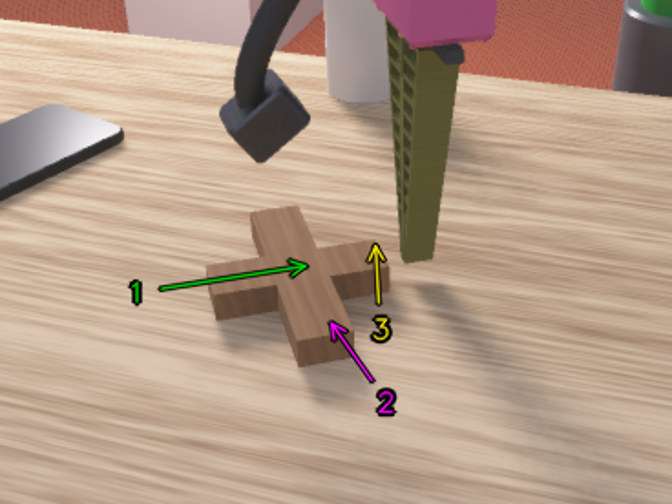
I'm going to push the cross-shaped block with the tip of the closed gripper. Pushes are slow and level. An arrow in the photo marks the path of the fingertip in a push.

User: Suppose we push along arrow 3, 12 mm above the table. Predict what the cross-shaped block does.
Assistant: It slides, and turns counterclockwise by about 30° (seen from above).
